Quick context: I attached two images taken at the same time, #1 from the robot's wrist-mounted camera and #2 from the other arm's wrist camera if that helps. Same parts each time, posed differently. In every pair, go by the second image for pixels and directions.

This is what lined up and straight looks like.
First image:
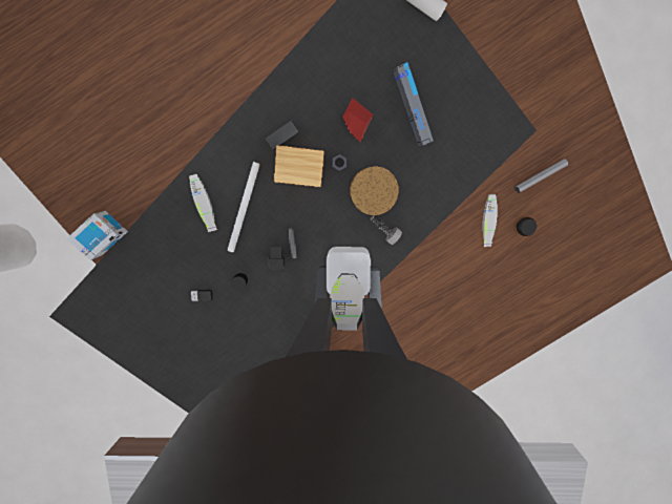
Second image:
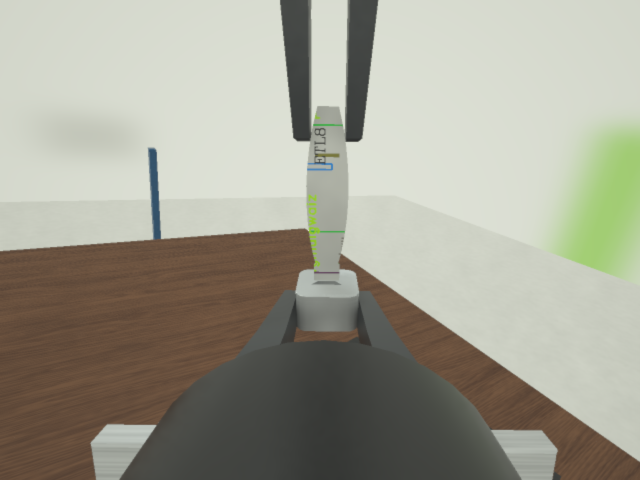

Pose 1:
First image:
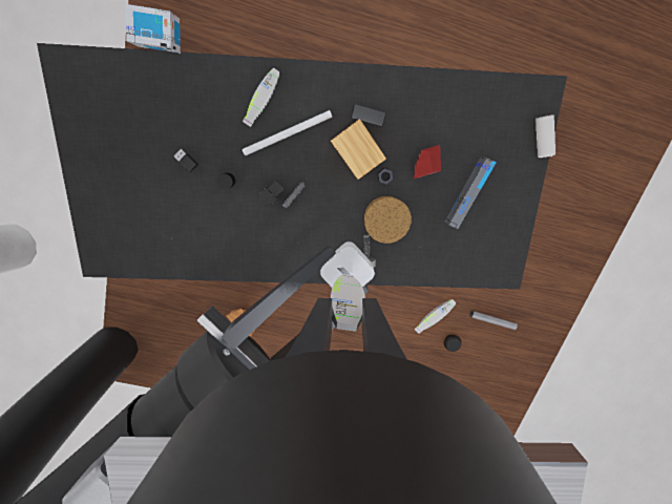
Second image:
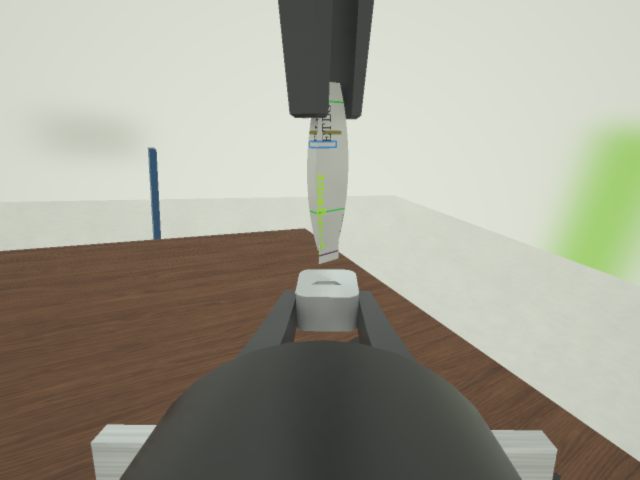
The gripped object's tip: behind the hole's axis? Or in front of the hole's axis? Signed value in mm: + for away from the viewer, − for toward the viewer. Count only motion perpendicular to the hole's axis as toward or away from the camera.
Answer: 1.8
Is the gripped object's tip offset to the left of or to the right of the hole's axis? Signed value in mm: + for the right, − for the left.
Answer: 0.1
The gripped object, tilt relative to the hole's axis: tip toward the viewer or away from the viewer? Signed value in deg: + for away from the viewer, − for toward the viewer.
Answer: 0
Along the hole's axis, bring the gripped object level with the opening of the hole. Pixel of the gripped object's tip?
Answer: (326, 281)
